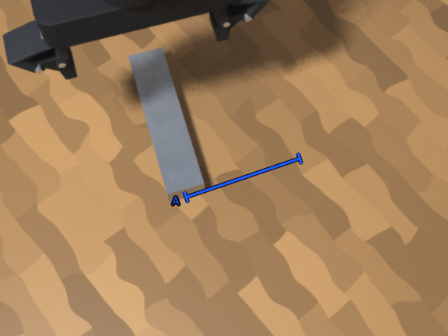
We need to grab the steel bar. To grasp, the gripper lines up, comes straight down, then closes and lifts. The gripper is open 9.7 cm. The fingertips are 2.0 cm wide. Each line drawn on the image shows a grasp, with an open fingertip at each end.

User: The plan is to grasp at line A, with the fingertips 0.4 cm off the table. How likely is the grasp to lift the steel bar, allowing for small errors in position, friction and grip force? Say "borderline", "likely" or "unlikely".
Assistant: unlikely
